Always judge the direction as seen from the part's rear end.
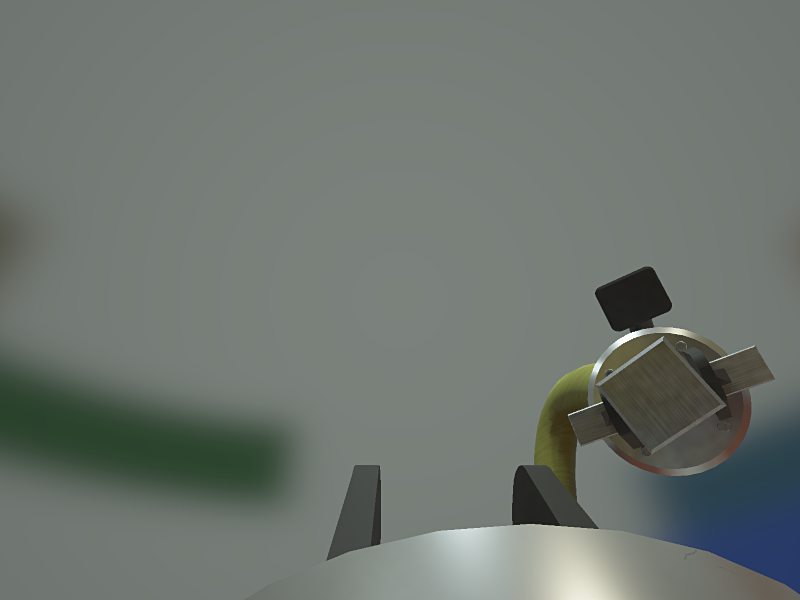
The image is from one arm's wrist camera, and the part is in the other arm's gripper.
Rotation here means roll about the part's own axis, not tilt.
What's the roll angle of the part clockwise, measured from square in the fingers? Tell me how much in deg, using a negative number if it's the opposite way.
+14
